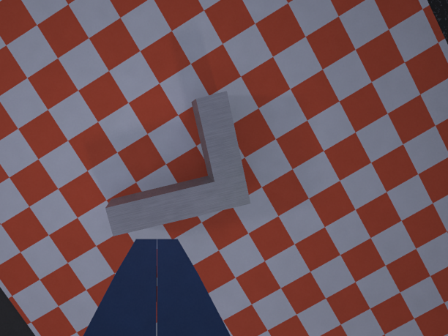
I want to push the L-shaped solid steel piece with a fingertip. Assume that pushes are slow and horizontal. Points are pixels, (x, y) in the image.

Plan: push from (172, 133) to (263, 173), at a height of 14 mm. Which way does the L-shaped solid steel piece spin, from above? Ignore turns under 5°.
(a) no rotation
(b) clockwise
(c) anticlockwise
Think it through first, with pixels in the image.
In the image, it goes mostly right.
The center of mass is at (191, 177).
The push's line passes above the center of mass.
Pushing right, above the center of mass, turns it clockwise.
Answer: b
